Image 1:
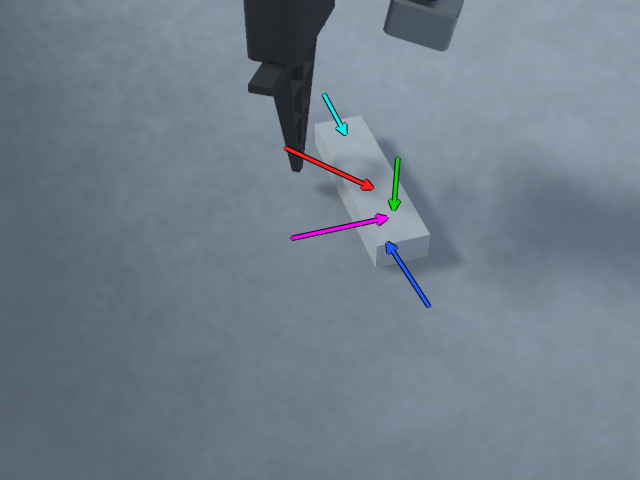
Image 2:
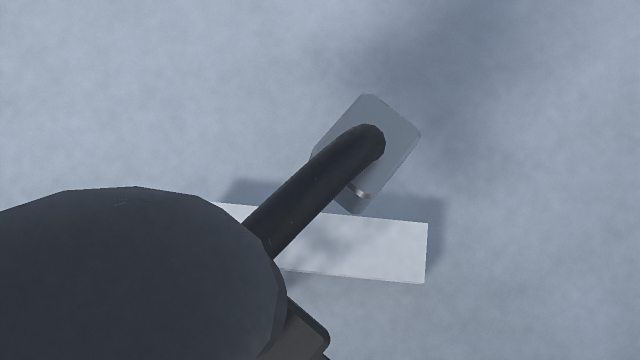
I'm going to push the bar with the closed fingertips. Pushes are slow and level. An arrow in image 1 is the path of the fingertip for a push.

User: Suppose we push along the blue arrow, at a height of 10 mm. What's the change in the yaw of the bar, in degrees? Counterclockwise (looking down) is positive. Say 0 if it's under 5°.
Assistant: 0
